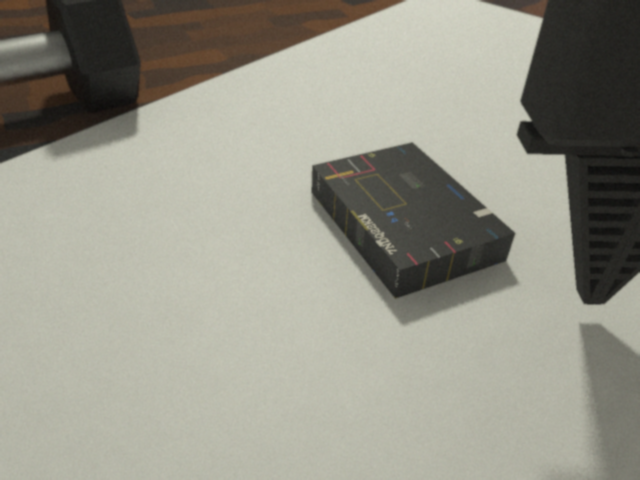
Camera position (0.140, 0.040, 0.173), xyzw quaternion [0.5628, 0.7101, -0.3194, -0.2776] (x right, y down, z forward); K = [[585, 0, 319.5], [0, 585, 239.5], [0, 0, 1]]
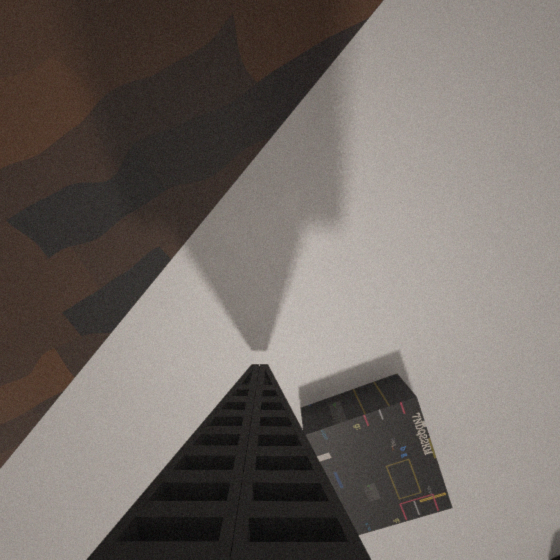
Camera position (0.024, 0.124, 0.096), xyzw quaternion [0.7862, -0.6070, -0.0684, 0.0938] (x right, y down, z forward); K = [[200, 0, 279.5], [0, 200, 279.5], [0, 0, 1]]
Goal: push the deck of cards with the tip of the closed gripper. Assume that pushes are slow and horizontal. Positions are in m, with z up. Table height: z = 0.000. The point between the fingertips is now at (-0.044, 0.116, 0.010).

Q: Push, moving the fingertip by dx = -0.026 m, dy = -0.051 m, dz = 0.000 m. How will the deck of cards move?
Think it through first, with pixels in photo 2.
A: The push goes from (259, 371) to (339, 432).
In photo 2, it goes mostly right.
The center of mass is at (375, 457).
The push's line passes through the center of mass.
Pushing right, through the center of mass, slides it with almost no turn.
Answer: It slides along with almost no turn.
